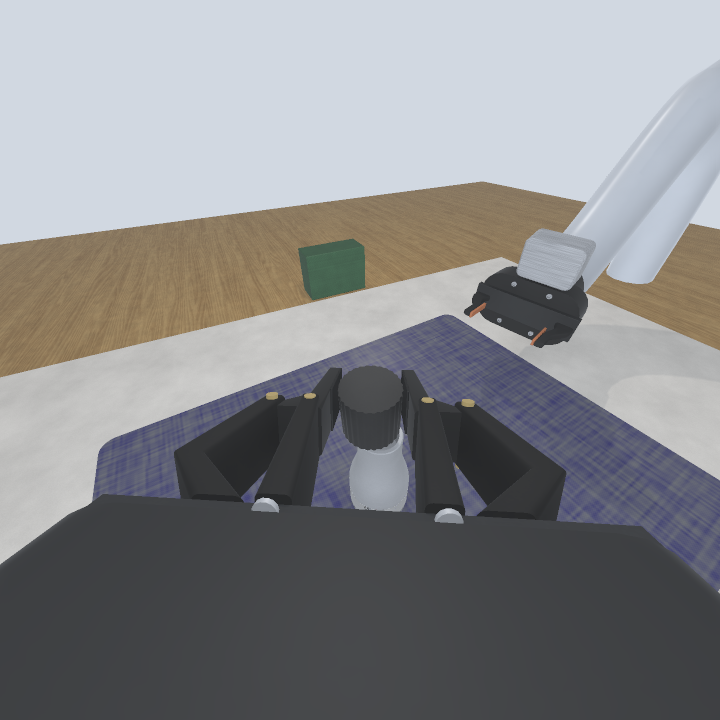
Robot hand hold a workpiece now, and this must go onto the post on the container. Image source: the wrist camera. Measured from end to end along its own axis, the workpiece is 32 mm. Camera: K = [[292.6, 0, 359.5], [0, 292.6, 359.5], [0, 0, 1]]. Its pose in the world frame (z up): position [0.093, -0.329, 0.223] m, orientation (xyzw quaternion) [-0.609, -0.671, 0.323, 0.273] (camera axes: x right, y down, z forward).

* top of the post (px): [380, 433]
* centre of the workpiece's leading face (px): [371, 424]
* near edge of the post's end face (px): [380, 453]
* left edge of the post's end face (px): [357, 433]
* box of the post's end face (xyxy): [357, 416, 402, 453]
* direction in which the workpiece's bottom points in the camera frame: [0.04, 0.75, 0.66]
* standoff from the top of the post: 9.3 mm
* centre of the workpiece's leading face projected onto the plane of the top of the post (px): [371, 434]
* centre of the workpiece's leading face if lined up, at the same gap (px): [380, 424]

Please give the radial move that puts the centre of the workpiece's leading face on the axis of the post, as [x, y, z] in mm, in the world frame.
[-0.8, 5.4, 0.0]

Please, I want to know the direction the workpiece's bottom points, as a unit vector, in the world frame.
[-0.02, 0.01, -1.00]

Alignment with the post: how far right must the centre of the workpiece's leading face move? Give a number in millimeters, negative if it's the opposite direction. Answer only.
5.4

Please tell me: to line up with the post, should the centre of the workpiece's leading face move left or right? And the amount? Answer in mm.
right, 5.4 mm

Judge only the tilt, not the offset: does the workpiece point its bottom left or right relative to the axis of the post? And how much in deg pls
right, 1°
